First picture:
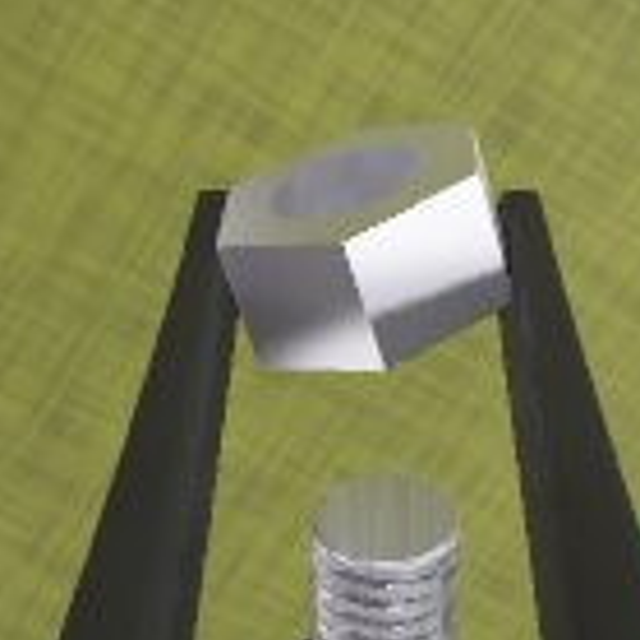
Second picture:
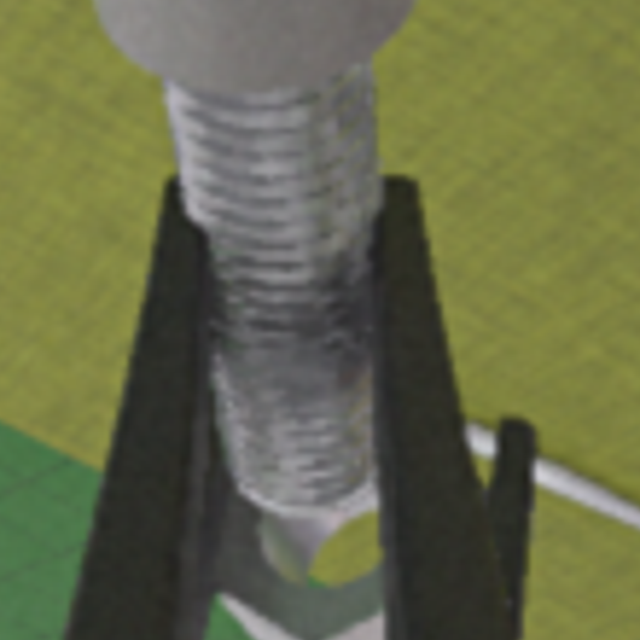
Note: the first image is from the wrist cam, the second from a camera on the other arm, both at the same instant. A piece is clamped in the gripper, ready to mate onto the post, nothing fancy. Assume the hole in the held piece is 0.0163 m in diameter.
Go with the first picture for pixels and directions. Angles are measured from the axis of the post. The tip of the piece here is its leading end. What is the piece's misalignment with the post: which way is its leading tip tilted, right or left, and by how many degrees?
Right, 17 degrees

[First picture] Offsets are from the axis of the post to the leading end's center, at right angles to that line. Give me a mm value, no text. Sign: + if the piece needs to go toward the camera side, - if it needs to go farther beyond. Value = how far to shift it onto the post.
6.3

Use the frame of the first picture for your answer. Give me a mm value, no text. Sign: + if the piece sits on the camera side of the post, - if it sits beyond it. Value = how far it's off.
-6.3

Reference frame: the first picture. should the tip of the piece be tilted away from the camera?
yes

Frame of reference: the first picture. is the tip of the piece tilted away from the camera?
no

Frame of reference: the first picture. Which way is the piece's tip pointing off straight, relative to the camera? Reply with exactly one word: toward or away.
toward
